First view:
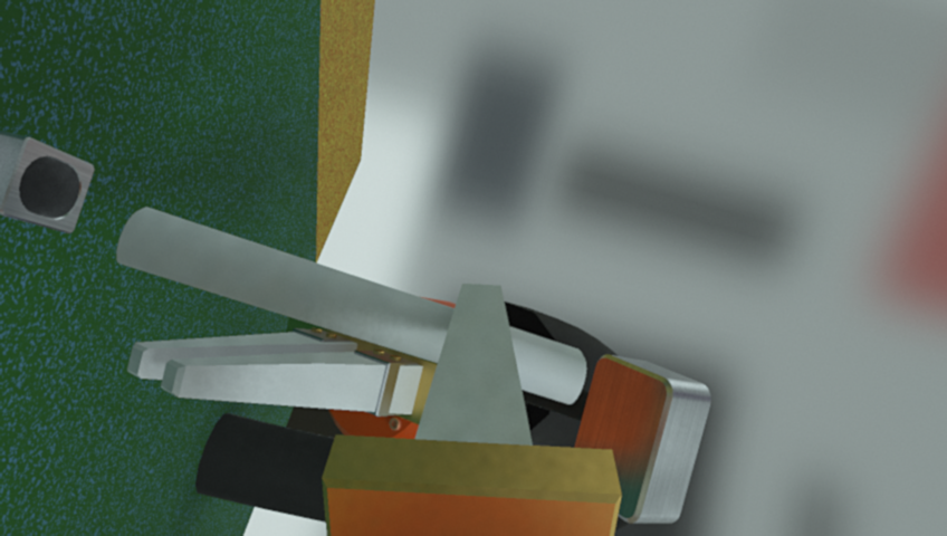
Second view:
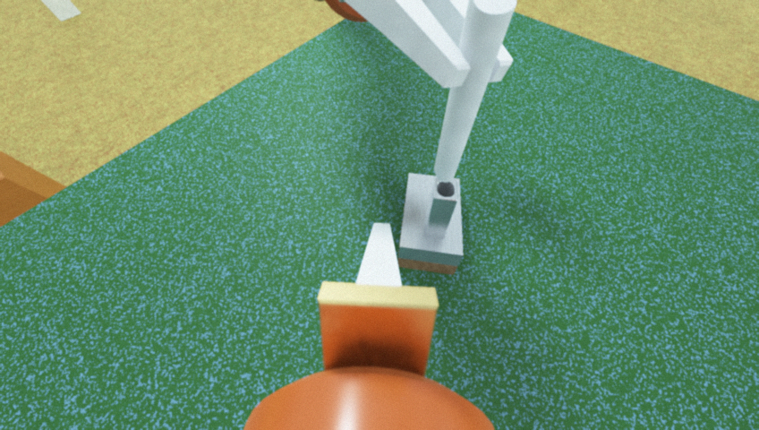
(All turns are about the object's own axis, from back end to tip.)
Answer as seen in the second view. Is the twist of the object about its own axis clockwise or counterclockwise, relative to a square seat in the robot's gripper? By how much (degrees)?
11 degrees clockwise

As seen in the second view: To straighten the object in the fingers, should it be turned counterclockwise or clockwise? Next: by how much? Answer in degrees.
11 degrees counterclockwise

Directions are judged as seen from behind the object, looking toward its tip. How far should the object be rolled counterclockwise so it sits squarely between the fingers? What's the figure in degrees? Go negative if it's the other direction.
11
